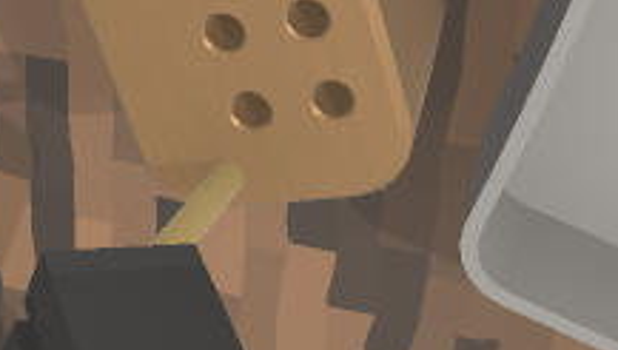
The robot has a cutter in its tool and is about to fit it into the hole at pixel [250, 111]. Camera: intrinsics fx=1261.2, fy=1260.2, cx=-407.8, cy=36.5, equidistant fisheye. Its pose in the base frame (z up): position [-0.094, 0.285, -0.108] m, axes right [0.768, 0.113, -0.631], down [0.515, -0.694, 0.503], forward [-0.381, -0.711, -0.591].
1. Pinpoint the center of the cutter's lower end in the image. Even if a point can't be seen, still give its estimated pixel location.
(231, 174)
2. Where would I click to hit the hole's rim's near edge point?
(257, 96)
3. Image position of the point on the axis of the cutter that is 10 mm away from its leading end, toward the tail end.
(196, 215)
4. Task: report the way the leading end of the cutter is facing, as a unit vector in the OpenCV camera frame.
[0.75, -0.43, 0.50]
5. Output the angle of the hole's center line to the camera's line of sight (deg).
37
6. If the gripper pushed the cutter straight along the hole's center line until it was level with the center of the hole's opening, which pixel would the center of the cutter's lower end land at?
(232, 172)
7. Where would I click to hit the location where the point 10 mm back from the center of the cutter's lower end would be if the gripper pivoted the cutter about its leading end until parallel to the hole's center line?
(208, 222)
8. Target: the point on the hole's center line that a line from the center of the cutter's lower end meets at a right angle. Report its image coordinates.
(249, 113)
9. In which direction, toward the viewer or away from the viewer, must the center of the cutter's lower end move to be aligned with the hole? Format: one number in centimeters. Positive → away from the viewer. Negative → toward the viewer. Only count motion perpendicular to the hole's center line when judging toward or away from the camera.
-0.99
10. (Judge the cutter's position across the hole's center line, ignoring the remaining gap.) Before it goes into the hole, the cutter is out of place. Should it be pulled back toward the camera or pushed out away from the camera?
Pulled back
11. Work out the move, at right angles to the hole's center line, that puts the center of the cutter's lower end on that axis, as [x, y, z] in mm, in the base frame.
[-2.5, 9.6, 0.0]
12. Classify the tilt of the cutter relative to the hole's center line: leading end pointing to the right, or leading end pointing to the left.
Right
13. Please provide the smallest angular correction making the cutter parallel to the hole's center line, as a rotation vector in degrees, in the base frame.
[-2, 9, 0]
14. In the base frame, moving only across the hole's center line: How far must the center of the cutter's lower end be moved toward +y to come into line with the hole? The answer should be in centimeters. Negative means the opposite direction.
0.96
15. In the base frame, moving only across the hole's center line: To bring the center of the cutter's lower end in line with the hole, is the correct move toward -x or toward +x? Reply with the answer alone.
-x
